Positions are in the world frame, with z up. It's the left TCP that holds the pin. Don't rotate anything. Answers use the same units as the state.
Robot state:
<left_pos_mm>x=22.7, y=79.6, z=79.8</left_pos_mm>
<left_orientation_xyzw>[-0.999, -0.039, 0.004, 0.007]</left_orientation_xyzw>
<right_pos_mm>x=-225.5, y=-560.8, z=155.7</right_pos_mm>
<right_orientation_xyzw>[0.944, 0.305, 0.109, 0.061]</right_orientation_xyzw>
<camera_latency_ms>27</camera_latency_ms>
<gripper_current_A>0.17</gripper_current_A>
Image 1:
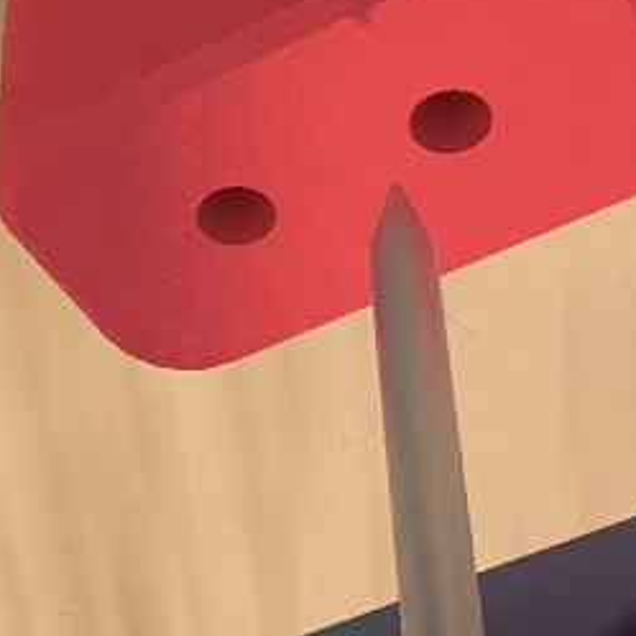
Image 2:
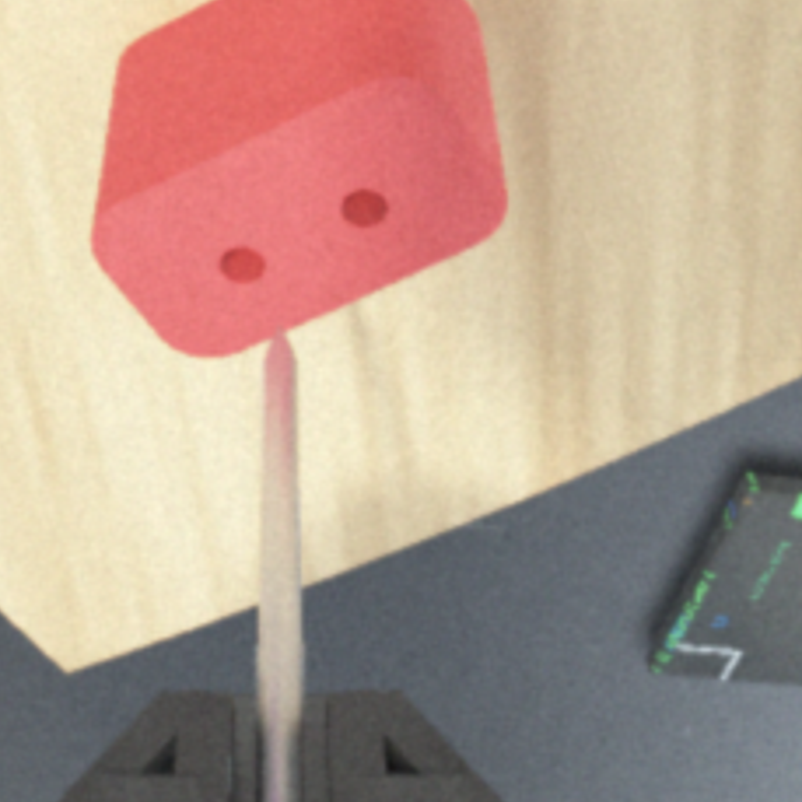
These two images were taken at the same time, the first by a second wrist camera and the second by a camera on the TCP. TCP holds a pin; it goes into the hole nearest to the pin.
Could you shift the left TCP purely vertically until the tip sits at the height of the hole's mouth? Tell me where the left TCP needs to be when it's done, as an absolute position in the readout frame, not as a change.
x=22.7, y=79.6, z=73.5
